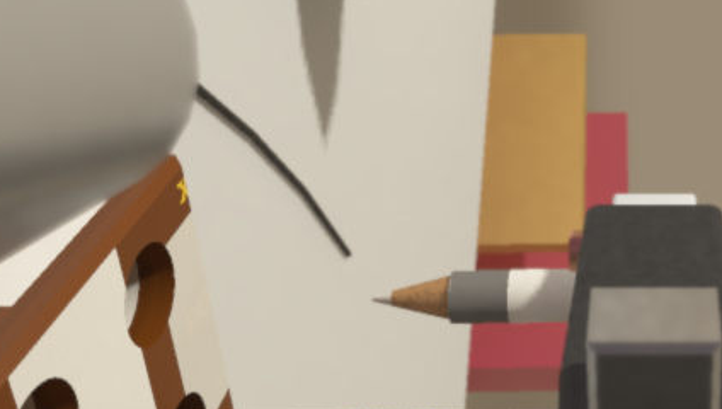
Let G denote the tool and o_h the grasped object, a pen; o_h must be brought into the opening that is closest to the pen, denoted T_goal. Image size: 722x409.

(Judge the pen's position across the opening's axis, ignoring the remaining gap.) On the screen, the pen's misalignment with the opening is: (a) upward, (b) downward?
(b) downward
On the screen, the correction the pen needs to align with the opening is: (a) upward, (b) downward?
(a) upward
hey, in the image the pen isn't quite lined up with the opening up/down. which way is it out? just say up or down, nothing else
down
